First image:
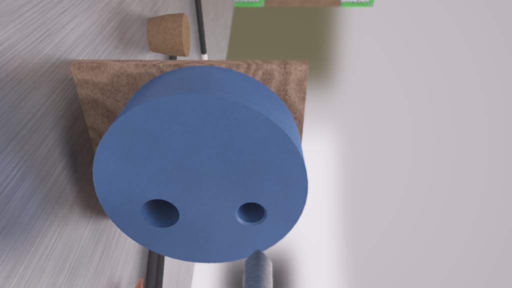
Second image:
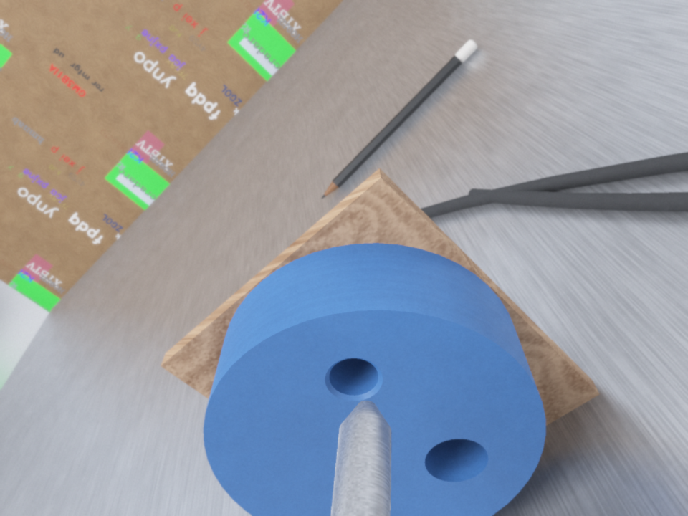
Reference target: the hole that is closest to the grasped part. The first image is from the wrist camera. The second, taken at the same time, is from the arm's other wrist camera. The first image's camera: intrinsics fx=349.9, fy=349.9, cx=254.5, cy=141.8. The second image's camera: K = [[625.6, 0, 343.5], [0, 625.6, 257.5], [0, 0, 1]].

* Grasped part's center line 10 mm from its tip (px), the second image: (364, 453)
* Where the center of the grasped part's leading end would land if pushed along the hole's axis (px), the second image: (365, 358)
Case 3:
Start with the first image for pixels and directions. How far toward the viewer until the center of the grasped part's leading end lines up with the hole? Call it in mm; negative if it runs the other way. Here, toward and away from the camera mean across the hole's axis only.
+5.6
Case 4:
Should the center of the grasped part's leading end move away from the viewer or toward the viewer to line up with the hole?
Toward
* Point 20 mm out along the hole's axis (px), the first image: (250, 257)
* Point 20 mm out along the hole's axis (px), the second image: (355, 457)
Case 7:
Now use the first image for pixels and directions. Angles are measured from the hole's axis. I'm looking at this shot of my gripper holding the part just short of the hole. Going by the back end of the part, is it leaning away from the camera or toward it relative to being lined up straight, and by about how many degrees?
Toward the camera, 7°
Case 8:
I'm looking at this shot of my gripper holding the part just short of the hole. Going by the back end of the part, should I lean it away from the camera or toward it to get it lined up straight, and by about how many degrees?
Away from the camera, 7°
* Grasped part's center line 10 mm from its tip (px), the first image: (257, 275)
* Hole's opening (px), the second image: (353, 380)
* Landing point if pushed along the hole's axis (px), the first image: (258, 225)
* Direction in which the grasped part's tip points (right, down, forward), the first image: [0.03, -0.41, 0.91]
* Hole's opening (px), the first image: (251, 214)
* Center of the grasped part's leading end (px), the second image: (366, 406)
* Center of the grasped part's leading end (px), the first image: (258, 253)
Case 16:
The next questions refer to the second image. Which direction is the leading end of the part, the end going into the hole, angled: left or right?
right
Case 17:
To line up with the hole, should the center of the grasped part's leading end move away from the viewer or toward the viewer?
Away
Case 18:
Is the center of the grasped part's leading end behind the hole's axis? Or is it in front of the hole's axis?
In front
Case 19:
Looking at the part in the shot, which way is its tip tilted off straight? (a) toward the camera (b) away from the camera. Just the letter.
a
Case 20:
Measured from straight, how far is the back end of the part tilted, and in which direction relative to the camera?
6°, away from the camera
